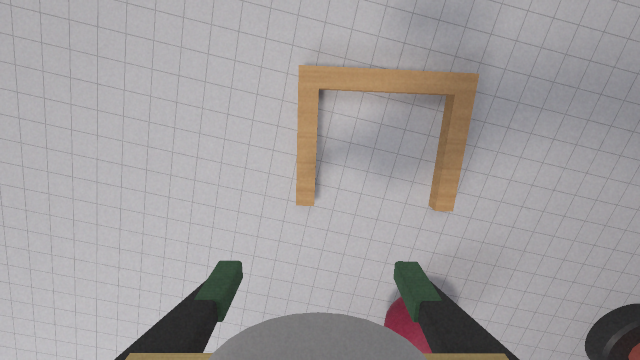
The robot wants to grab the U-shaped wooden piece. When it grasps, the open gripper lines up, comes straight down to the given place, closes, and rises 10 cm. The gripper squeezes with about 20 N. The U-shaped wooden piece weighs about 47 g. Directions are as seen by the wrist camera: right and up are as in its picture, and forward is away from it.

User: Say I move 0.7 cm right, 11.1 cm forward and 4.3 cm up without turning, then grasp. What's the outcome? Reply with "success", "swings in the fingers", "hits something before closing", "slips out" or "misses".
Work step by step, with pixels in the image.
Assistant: Open fingertips: [288, 177] and [365, 177]
Their height above the table: 0.8 cm
Way in: clear.
The fingers overlap it by 0.7 cm from their tips.
Width at the pads: 1.5 cm
Once gripped, the pads press on it head-on.
Weight: about 47 g
Center of mass: [381, 123], 7.8 cm horizontally from the middle of where it's gripped
The pads can hold that.
Answer: success

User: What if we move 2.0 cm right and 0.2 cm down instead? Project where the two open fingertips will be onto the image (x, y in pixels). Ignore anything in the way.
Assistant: [286, 274] and [437, 274]

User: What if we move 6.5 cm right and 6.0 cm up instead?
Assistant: [386, 136] and [536, 137]
